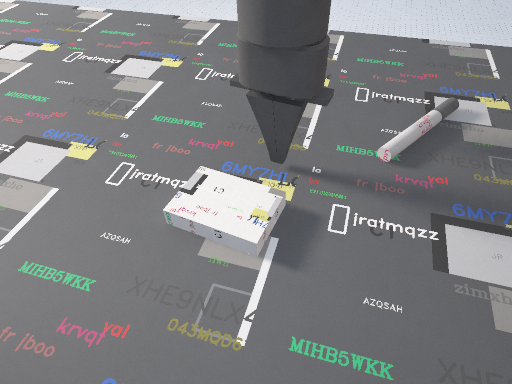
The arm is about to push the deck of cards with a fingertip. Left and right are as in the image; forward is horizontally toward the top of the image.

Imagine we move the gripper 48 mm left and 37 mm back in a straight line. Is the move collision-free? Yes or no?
No
